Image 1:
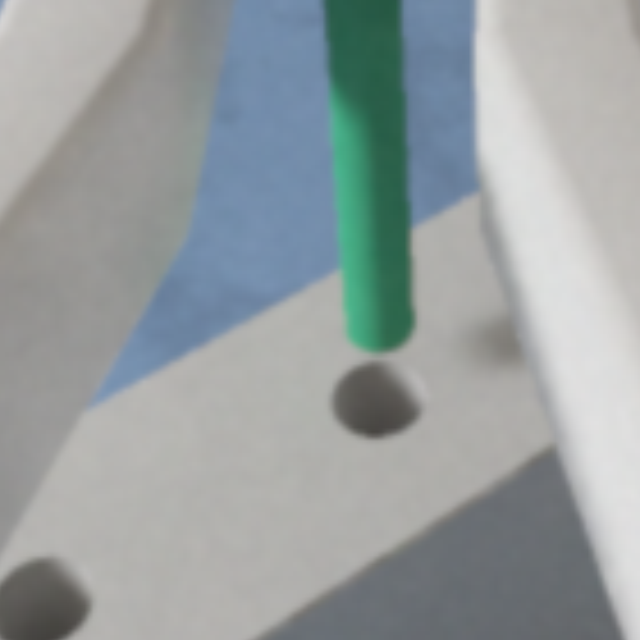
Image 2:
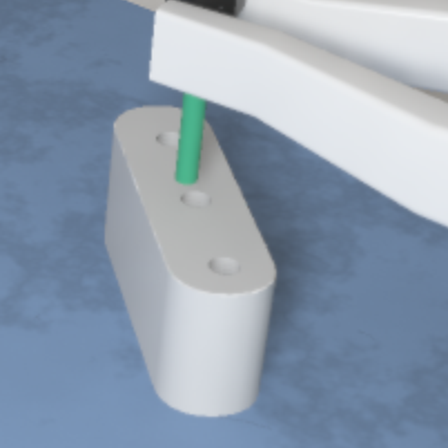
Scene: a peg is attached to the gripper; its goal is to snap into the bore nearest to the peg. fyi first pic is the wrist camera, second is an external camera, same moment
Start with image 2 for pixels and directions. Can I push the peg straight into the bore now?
Not yet. Shift the peg 2.7 mm right and 1.2 mm toward the camera. Then slide it straight in.
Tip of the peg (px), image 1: (380, 325)
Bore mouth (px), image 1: (378, 398)
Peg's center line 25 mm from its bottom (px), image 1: (366, 67)
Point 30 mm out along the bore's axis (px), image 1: (359, 91)
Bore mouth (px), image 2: (196, 199)
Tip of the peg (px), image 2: (186, 178)
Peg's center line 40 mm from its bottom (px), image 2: (204, 14)
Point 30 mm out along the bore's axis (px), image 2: (210, 79)
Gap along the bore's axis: 4.3 mm
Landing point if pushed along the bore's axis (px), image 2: (184, 195)
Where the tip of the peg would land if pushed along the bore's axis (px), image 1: (382, 365)
